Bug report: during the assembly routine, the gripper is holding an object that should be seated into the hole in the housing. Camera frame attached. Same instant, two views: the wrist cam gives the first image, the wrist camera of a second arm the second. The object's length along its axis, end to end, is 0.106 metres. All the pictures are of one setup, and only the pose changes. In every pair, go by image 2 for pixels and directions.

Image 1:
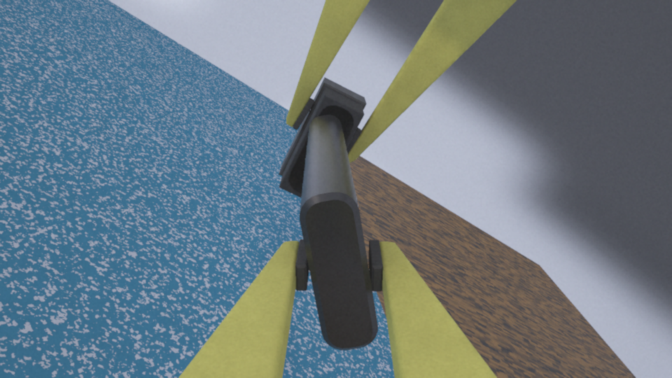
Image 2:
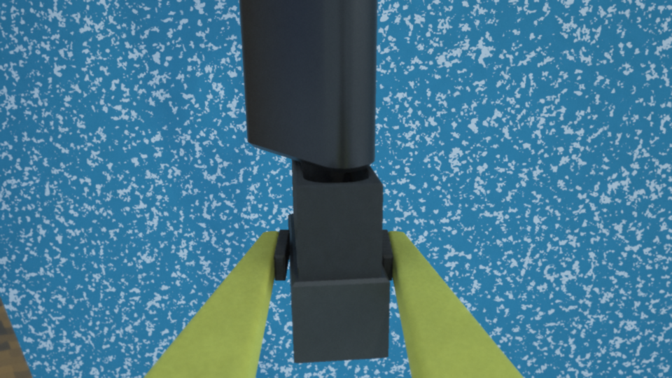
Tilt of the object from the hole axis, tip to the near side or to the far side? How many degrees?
2° to the far side
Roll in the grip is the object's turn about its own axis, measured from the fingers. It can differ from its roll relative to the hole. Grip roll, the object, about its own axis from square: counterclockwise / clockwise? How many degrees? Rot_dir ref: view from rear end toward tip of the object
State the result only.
10° counterclockwise
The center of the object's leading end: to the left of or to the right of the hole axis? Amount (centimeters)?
0.54 cm left
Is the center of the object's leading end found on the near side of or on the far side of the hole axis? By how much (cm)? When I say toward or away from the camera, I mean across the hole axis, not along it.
0.10 cm to the far side
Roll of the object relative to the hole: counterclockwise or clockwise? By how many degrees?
36° counterclockwise
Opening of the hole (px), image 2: [330, 160]
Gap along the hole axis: 0.12 cm

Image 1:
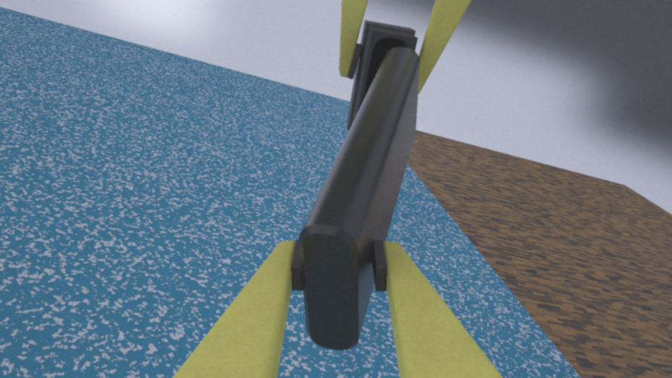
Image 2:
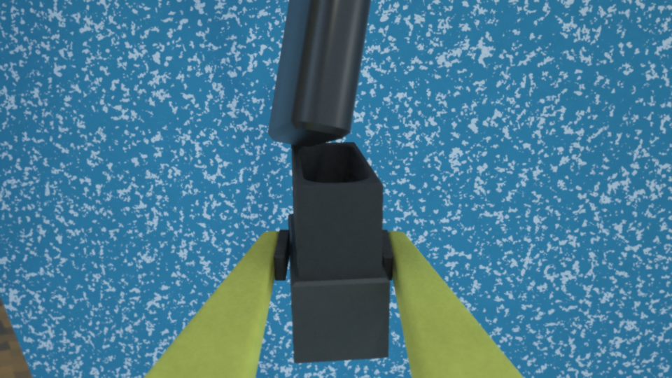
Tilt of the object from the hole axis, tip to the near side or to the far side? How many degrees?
18° to the near side
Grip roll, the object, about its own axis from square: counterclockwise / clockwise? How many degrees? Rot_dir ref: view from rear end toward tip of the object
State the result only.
2° counterclockwise
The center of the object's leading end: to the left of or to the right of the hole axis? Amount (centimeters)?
0.60 cm left
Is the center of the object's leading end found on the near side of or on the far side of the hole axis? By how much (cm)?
0.05 cm to the near side
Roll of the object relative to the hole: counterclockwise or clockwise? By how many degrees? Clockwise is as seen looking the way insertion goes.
9° counterclockwise
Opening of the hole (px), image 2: [330, 160]
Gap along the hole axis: 0.53 cm

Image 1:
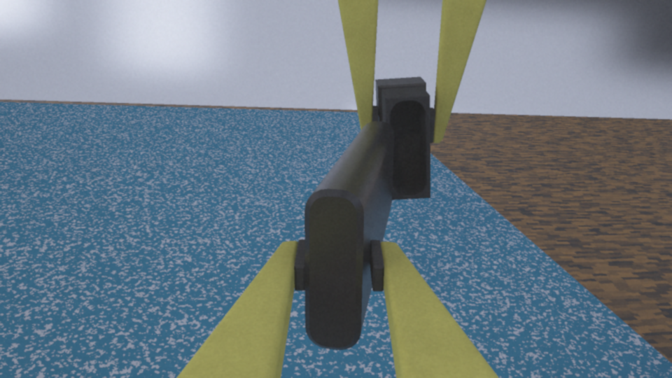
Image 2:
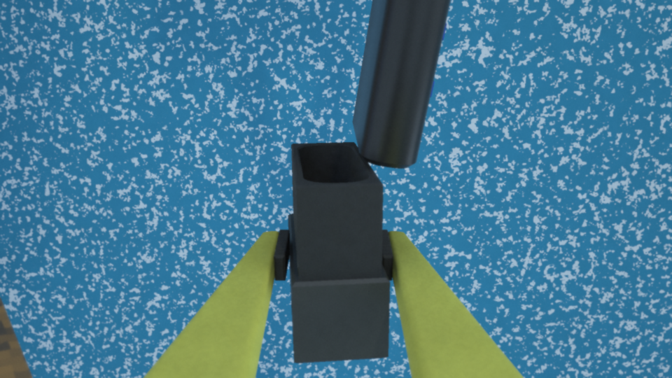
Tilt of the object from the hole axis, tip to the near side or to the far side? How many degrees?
4° to the far side
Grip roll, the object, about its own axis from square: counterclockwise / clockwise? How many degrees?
0°
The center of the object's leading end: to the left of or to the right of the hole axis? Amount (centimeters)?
1.19 cm right
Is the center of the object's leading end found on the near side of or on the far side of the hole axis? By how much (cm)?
0.79 cm to the far side
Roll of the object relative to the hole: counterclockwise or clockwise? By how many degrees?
4° clockwise
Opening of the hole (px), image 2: [330, 160]
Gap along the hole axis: 0.21 cm

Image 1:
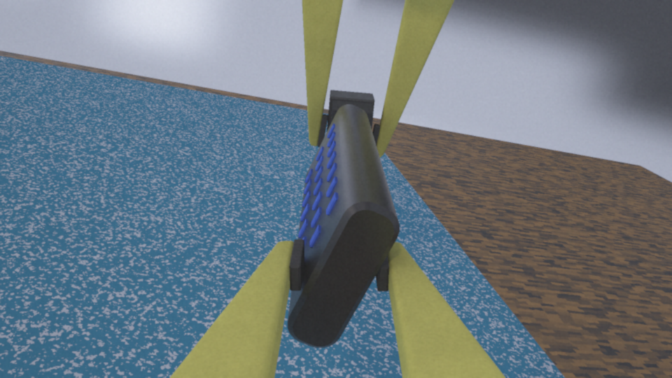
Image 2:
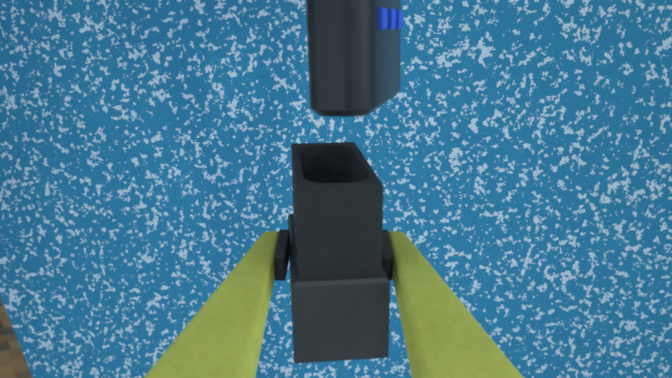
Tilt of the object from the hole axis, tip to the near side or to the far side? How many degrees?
0°
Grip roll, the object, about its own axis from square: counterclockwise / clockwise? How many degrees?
26° clockwise
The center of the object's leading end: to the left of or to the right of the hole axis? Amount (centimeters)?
0.66 cm right
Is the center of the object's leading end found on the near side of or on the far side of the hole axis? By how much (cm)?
0.77 cm to the near side
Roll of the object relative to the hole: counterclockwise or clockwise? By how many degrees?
21° clockwise
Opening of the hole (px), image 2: [330, 160]
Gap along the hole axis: 1.41 cm

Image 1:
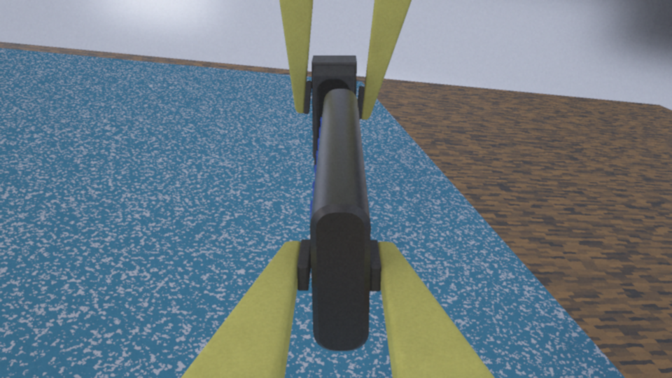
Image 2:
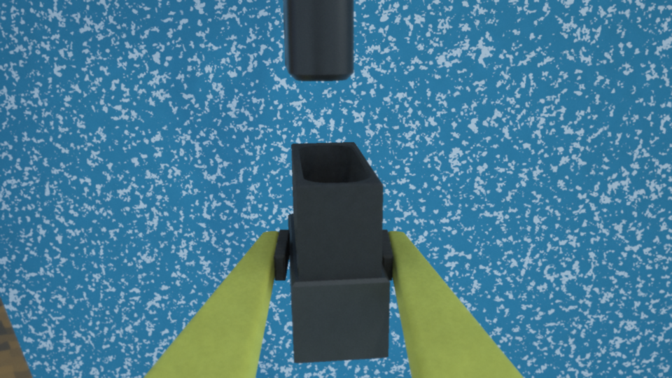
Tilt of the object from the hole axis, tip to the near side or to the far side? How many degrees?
0°
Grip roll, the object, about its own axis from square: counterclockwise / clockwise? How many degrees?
1° counterclockwise
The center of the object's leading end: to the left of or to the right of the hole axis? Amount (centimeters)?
0.30 cm left
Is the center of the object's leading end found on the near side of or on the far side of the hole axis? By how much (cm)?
0.17 cm to the near side
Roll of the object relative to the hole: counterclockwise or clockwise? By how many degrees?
1° counterclockwise
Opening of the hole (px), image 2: [330, 160]
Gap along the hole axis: 1.99 cm

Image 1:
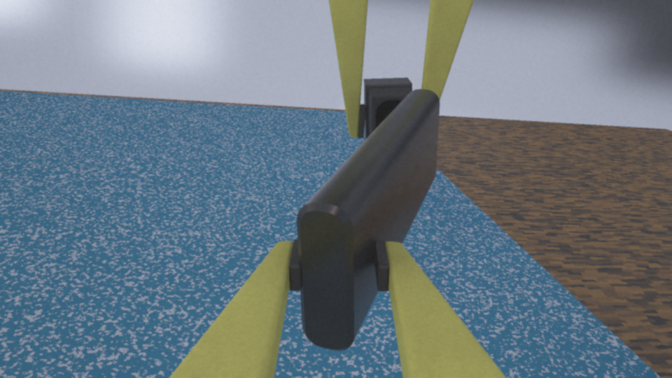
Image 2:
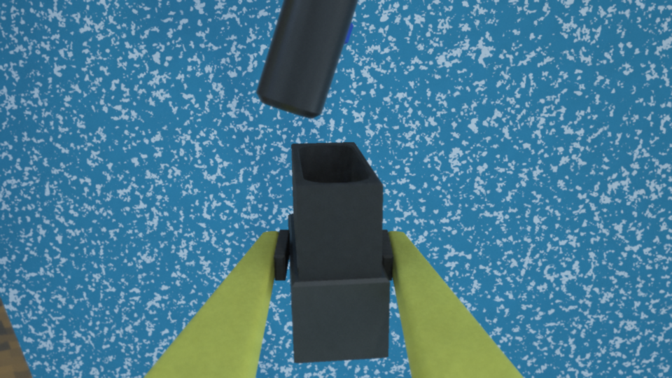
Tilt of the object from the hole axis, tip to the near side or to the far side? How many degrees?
5° to the near side
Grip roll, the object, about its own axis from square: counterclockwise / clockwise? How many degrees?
1° counterclockwise
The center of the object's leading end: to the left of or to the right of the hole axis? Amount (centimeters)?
0.94 cm left
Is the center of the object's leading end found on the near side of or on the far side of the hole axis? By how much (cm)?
0.80 cm to the near side
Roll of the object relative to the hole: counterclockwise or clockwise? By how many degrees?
1° clockwise
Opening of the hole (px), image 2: [330, 160]
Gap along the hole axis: 1.39 cm
